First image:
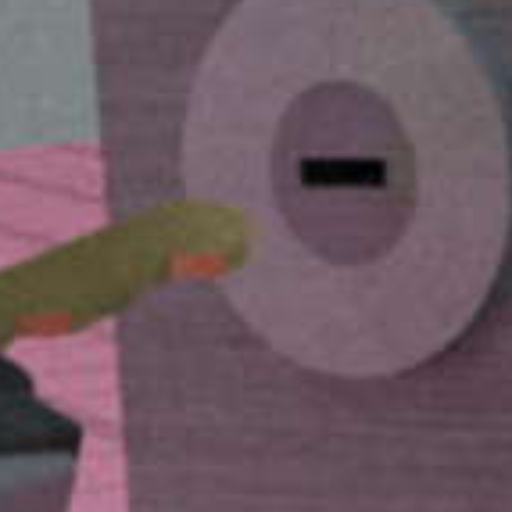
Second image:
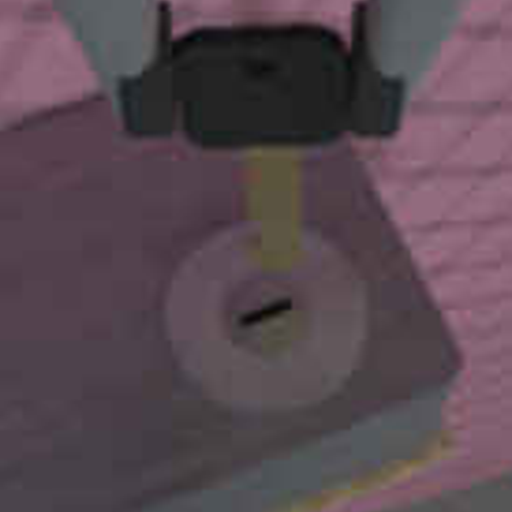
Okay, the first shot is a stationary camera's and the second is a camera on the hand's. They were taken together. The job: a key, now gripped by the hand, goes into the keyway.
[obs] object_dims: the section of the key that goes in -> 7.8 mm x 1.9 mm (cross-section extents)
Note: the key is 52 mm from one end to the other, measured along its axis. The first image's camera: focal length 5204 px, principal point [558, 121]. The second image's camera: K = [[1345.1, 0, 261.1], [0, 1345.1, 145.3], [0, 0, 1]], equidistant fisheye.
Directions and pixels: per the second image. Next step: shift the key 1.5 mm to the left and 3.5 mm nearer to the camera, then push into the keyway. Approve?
No. Tilt the key's tail end 3° to the right and 7° nearer to the camera, pivoting on its tip. Turn it 24° anticlockwise, as seen from its tail end. Then make that move, and guide it straight in.
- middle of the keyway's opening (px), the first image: [343, 172]
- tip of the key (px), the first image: [235, 222]
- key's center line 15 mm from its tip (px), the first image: [104, 277]
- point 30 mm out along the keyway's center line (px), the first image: [75, 222]
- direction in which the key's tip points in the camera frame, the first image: [0.56, -0.24, 0.79]
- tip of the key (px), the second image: [278, 267]
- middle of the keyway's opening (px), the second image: [266, 312]
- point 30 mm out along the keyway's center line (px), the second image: [267, 229]
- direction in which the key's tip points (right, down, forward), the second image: [0.06, 0.58, 0.82]
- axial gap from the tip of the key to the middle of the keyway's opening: 9.3 mm
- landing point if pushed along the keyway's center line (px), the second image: [277, 291]
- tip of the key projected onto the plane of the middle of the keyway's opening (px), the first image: [314, 207]
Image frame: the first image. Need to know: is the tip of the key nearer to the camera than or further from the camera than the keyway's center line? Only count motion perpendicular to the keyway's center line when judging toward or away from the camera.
further
